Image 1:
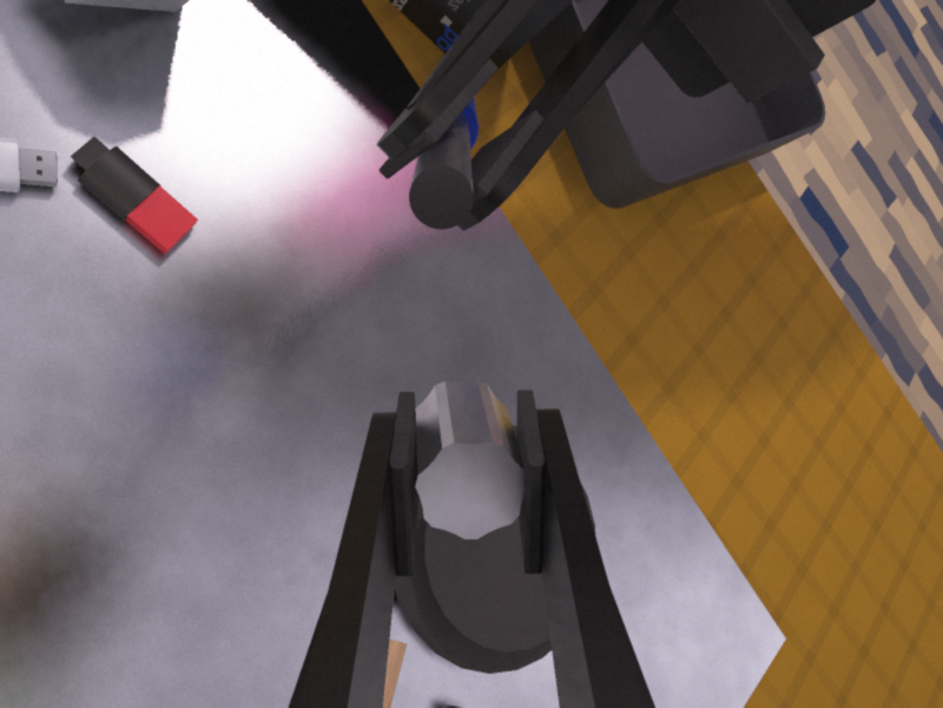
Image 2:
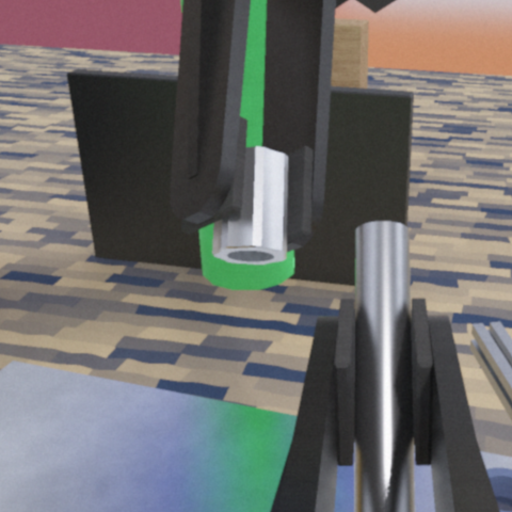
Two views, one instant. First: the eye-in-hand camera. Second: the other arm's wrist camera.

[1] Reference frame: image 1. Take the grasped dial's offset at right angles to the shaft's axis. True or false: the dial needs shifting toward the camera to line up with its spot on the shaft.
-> True
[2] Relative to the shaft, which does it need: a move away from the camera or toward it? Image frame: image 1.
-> toward
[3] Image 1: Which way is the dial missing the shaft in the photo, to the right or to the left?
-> It's missing it to the right.
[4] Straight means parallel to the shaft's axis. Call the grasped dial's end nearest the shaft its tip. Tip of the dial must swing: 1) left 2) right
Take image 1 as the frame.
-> 2
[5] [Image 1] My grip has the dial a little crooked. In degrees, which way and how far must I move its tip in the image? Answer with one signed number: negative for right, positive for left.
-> -4°
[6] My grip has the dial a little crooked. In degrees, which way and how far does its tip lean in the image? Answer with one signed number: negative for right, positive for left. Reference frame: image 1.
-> 4°
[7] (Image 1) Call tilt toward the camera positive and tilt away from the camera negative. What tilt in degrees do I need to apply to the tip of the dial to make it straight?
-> +4°
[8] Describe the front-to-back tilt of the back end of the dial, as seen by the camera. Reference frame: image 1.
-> Leaning toward the camera
